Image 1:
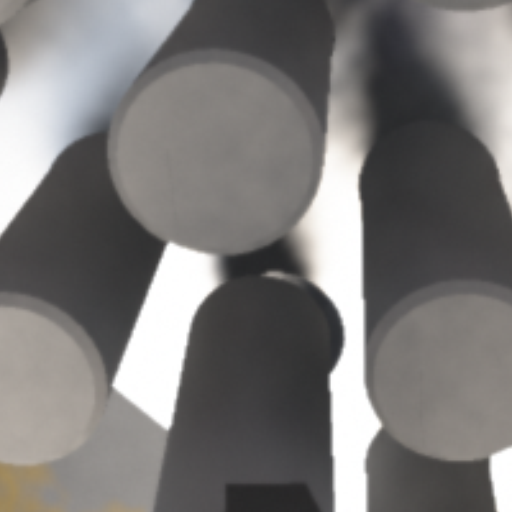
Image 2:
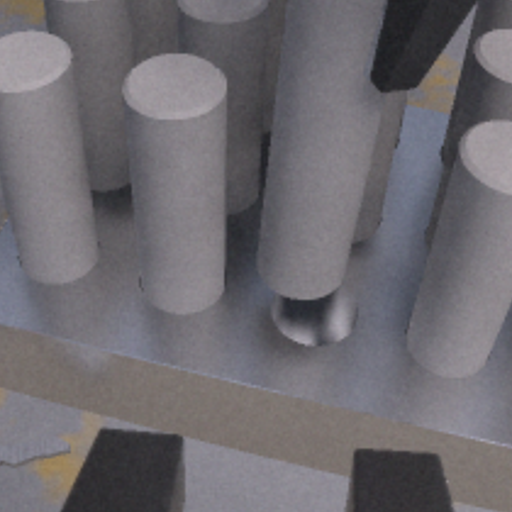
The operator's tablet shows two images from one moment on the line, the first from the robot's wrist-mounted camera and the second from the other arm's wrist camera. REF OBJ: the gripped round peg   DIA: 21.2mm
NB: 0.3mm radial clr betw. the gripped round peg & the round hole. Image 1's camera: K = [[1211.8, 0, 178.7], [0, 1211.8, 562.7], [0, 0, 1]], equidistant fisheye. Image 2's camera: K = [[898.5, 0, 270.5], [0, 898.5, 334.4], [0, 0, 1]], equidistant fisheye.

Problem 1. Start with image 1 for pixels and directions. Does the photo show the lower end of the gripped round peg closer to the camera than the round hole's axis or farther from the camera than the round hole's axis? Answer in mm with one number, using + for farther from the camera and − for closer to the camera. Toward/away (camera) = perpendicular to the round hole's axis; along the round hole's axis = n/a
-4.8

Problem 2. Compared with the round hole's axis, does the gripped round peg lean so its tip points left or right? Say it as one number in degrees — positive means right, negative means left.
-2

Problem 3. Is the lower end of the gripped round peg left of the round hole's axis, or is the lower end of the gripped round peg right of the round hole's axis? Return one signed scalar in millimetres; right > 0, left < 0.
-2.9

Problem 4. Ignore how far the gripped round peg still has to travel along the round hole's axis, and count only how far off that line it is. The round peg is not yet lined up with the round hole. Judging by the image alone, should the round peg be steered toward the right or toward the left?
Toward the right
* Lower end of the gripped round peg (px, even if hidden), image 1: (258, 337)
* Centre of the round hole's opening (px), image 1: (278, 335)
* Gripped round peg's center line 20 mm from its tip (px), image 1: (254, 401)
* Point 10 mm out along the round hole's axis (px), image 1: (274, 363)
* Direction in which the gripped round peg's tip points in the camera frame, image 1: [0.09, -0.59, 0.80]
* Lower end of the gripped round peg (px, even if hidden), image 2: (300, 267)
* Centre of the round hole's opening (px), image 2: (314, 309)
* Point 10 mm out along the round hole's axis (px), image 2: (318, 284)
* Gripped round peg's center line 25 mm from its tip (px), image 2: (313, 195)
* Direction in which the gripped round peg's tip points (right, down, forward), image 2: [-0.09, 0.58, 0.81]
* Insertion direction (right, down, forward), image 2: [-0.05, 0.58, 0.82]
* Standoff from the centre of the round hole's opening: 11.8 mm
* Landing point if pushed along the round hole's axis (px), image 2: (296, 297)
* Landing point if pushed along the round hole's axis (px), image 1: (264, 306)
